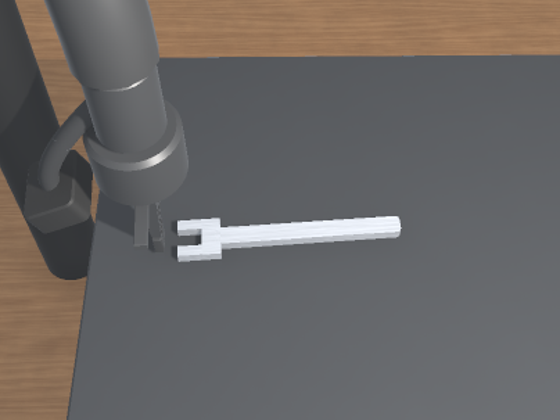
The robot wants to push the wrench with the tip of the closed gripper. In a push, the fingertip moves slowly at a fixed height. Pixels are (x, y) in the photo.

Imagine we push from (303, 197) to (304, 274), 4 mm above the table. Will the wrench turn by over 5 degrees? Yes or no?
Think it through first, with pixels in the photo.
In the photo, it goes mostly down.
The center of mass is at (279, 234).
The push's line passes right of the center of mass.
Pushing down, right of the center of mass, turns it clockwise.
Answer: Yes
